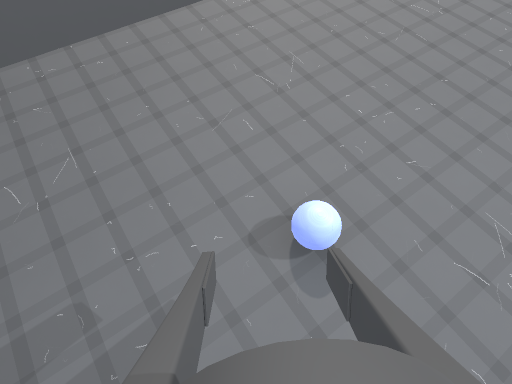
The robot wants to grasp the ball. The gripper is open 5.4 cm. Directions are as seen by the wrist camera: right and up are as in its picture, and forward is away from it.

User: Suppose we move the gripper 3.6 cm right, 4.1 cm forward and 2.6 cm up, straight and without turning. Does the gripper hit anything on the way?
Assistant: No.

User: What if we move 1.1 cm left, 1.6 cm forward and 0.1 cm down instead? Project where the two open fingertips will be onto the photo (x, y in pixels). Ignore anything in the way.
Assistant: (199, 261) and (299, 258)

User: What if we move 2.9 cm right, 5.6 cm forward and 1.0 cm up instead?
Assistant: (270, 230) and (350, 228)

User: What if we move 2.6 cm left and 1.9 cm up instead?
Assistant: (162, 227) and (274, 224)
